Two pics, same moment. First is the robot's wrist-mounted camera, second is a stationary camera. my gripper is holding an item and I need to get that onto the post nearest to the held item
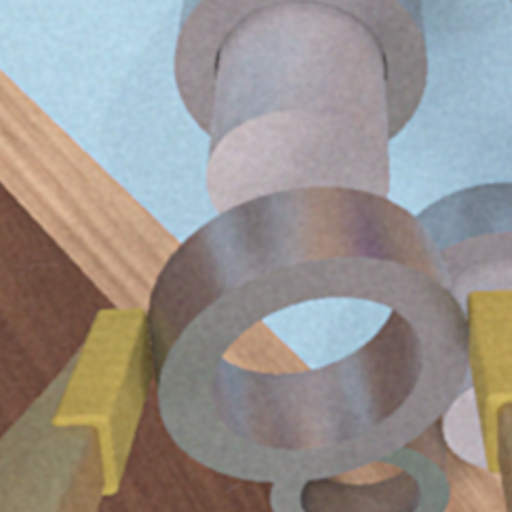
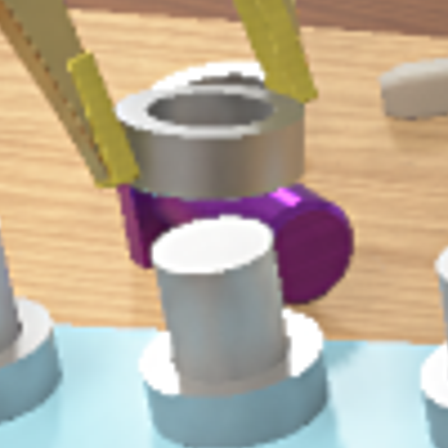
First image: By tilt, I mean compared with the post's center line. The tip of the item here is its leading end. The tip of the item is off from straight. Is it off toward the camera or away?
away
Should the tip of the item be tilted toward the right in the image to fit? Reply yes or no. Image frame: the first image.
yes
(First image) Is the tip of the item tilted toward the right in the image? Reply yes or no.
no
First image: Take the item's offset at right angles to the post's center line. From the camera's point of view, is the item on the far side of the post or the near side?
The far side
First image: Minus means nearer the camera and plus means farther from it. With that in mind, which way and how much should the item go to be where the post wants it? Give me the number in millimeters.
-4.2 mm
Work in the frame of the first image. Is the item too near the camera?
No
